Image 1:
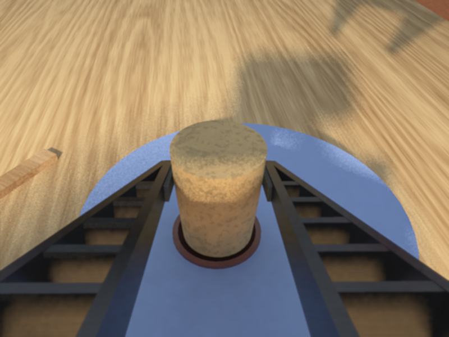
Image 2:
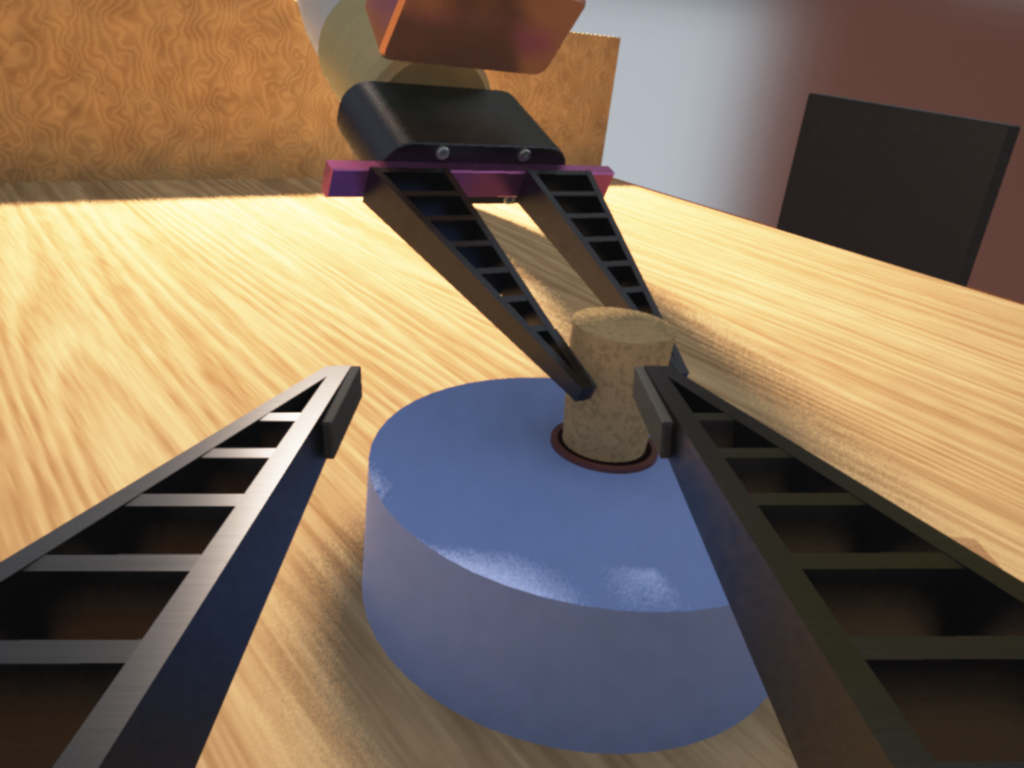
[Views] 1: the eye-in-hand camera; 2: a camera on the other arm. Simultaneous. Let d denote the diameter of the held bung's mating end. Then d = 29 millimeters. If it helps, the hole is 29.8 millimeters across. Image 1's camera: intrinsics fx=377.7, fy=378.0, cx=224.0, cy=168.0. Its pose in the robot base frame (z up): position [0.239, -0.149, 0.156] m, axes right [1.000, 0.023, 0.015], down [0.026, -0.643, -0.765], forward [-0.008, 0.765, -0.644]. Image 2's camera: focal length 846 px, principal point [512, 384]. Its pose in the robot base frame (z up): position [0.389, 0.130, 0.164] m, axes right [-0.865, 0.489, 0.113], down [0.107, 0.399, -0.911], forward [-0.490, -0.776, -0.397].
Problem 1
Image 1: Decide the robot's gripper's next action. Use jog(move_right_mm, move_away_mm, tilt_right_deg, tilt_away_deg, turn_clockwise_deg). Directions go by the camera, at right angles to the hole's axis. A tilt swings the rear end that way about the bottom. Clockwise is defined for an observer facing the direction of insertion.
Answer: jog(-0.3, 0.1, 0, 0, 0)
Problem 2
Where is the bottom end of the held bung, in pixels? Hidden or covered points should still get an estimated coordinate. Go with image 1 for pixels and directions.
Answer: [217, 229]
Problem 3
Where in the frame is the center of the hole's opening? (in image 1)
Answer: [216, 229]
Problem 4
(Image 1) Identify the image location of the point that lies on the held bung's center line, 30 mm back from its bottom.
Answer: [218, 168]
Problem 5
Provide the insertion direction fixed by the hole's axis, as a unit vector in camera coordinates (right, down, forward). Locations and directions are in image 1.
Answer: [-0.02, 0.77, 0.64]
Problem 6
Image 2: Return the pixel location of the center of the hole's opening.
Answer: [604, 442]
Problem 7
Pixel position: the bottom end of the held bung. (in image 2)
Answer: [603, 441]
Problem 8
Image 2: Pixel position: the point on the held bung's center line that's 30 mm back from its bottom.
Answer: [619, 352]
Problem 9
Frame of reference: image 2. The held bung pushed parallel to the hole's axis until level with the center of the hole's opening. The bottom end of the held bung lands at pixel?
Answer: [603, 442]
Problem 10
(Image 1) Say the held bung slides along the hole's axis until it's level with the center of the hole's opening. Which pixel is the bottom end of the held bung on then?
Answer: [217, 229]
